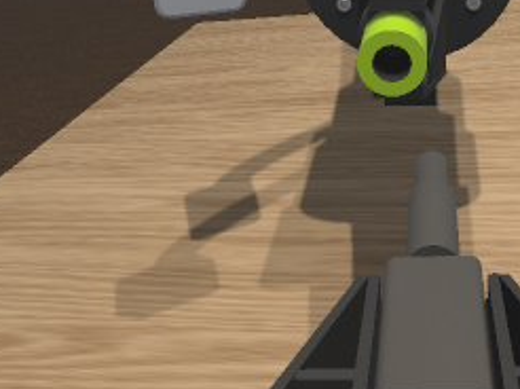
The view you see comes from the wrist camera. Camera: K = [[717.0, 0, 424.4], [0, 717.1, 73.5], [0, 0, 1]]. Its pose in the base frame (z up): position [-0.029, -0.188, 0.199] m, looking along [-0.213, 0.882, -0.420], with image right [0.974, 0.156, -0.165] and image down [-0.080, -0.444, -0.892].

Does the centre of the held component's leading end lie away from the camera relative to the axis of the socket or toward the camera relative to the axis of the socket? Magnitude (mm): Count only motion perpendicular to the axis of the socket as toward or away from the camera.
away, 21 mm
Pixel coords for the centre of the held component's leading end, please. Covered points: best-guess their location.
(431, 163)
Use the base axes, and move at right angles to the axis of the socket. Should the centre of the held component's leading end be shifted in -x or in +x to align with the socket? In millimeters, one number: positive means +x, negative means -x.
-5
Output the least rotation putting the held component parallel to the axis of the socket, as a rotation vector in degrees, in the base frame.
[0, 0, 0]
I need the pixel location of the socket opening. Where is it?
(391, 63)
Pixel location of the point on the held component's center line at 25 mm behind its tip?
(432, 229)
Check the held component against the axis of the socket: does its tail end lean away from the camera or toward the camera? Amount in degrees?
0°
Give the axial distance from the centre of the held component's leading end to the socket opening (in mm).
2 mm
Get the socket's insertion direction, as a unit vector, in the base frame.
[-0.17, 0.98, -0.08]
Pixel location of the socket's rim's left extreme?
(373, 62)
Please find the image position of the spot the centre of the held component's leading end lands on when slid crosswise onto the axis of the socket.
(391, 67)
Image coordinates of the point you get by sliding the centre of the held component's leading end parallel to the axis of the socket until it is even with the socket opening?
(431, 159)
